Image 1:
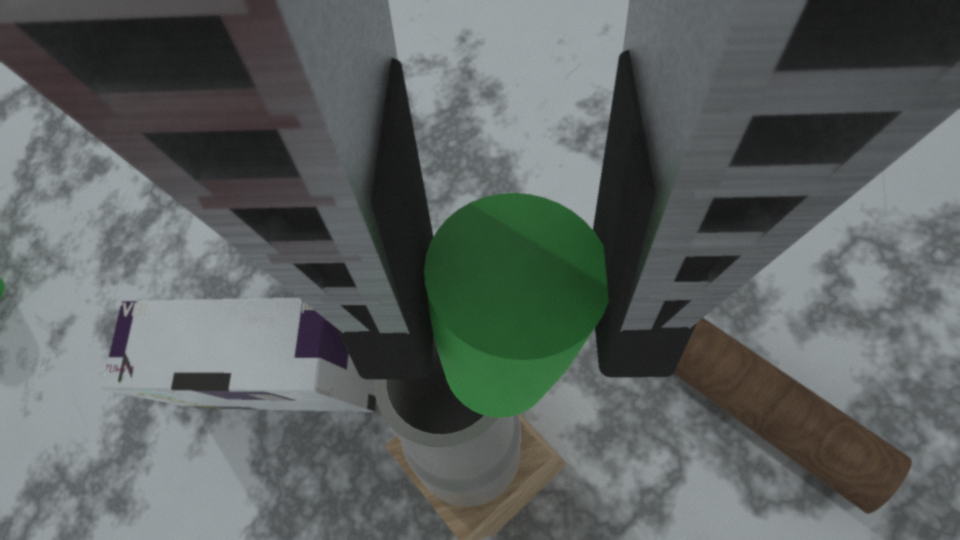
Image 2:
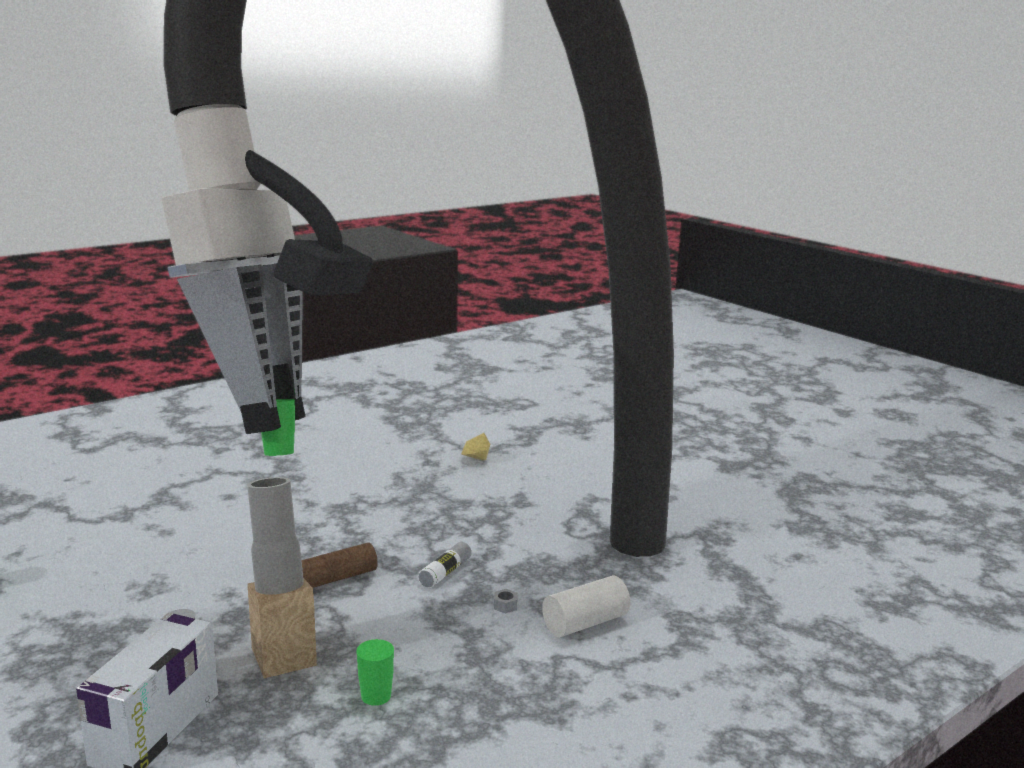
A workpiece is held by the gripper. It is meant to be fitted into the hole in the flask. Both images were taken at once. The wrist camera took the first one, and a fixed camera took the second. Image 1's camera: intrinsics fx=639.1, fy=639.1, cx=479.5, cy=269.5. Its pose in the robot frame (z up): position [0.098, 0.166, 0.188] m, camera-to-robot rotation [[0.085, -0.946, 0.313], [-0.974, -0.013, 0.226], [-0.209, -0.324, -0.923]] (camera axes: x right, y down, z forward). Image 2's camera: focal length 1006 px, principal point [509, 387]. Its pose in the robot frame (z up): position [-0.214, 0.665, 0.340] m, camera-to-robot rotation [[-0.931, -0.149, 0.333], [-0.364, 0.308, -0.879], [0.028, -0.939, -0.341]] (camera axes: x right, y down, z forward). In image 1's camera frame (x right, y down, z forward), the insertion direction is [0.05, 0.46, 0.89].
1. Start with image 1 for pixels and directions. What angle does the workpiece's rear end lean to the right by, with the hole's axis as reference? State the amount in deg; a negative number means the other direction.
6

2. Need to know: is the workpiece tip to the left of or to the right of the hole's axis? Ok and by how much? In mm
10.0 mm right

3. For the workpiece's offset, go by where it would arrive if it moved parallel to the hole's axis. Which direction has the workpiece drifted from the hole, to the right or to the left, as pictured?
It has drifted to the right.

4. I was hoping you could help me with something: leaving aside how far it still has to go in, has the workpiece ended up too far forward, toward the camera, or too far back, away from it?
forward
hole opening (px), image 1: [442, 377]
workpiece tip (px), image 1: [498, 363]
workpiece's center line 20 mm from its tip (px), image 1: [509, 314]
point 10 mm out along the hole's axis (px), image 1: [436, 359]
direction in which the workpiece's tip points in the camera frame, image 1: [-0.04, 0.46, 0.89]
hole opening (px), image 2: [268, 482]
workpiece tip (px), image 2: [279, 453]
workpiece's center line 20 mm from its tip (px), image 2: [277, 421]
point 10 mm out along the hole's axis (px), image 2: [267, 466]
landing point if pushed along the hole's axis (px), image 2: [281, 478]
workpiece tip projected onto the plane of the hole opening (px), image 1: [500, 391]

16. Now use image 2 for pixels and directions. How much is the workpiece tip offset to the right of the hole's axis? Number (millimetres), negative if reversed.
7.8
